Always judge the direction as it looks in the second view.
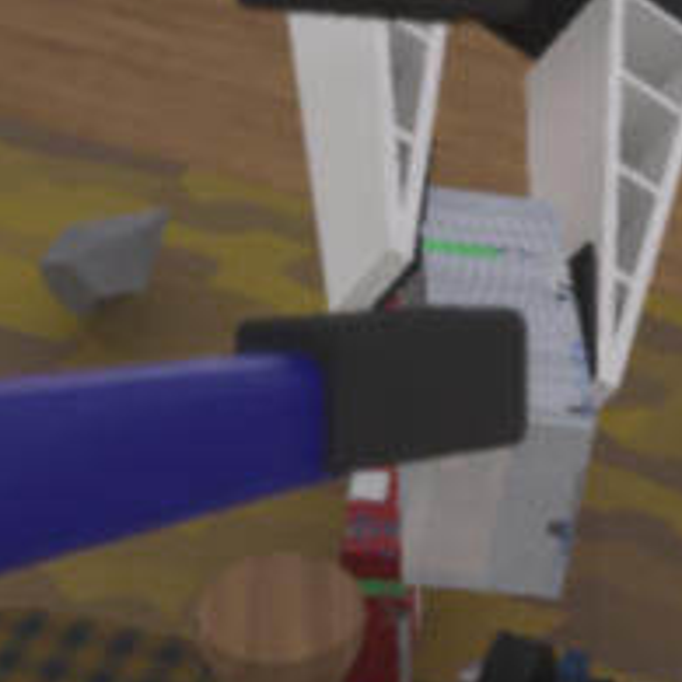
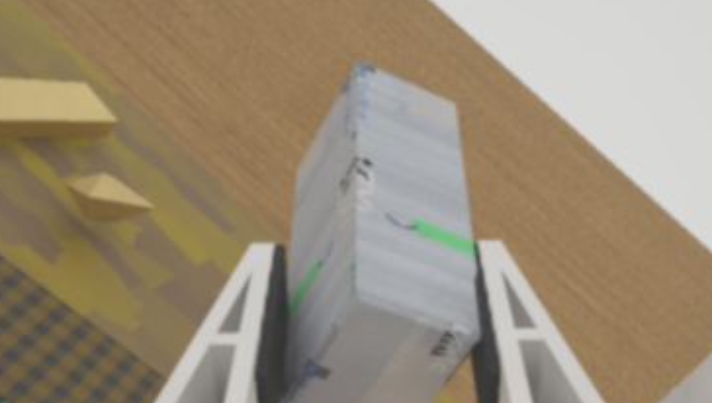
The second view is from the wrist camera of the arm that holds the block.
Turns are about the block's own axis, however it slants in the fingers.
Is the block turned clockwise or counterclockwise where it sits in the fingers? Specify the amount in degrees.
27 degrees clockwise

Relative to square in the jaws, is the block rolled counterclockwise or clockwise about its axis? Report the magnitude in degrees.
27 degrees clockwise
